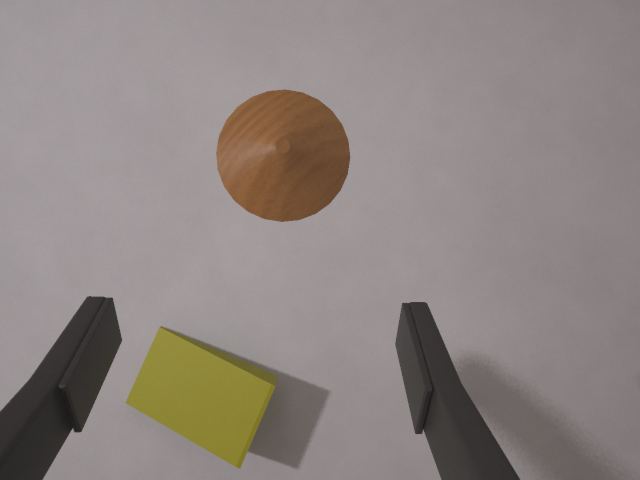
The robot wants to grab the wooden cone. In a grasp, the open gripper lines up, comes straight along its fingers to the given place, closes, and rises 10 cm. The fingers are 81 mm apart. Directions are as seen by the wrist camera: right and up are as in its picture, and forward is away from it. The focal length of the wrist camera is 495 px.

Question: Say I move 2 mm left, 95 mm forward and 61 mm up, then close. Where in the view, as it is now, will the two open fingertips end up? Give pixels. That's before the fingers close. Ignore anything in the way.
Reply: (194, 160) and (363, 165)

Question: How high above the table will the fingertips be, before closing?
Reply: 10 mm

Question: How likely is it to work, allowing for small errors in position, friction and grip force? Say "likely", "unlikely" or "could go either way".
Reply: unlikely
